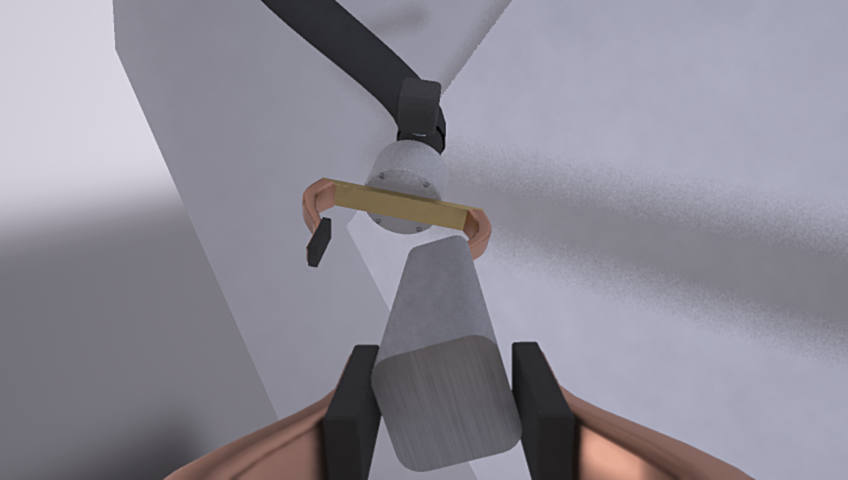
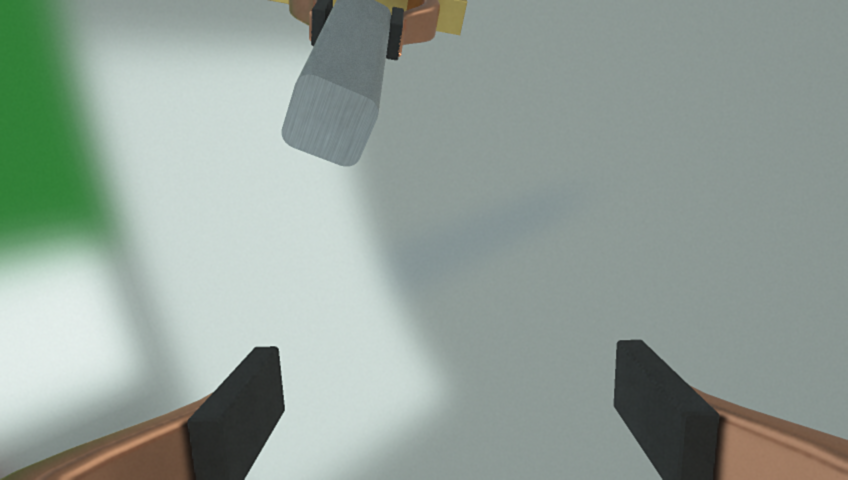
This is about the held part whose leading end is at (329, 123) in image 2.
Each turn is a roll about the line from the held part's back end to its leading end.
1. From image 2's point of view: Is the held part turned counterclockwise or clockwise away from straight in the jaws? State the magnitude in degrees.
clockwise, 15 degrees
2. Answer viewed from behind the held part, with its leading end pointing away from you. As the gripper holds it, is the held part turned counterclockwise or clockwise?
counterclockwise
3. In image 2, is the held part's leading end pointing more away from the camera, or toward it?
toward
